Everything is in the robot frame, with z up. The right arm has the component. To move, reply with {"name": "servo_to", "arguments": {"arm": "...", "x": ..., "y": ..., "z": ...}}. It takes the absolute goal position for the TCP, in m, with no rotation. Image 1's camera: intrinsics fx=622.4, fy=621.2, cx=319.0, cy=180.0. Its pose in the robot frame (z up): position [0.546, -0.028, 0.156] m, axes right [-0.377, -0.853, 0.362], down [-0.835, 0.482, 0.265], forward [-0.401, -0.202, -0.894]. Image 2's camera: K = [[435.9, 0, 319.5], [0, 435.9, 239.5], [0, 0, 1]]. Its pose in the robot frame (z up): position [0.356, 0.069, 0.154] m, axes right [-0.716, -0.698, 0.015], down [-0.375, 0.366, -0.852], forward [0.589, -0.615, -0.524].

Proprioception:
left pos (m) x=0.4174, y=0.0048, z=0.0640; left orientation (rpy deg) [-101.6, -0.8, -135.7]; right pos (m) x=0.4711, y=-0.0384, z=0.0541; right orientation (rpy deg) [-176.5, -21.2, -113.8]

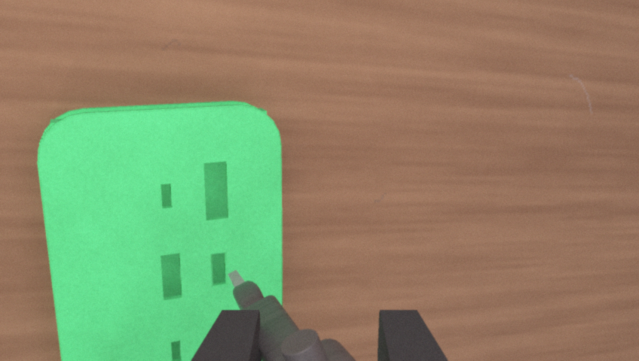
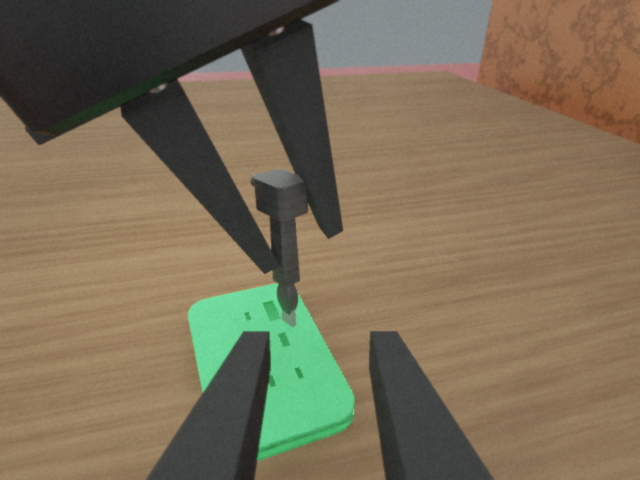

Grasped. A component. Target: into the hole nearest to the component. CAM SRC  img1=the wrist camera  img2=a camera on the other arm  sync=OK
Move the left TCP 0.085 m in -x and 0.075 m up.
{"name": "servo_to", "arguments": {"arm": "left", "x": 0.3324, "y": 0.0048, "z": 0.1390}}
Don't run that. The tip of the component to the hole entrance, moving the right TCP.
{"name": "servo_to", "arguments": {"arm": "right", "x": 0.4723, "y": -0.0362, "z": 0.0446}}
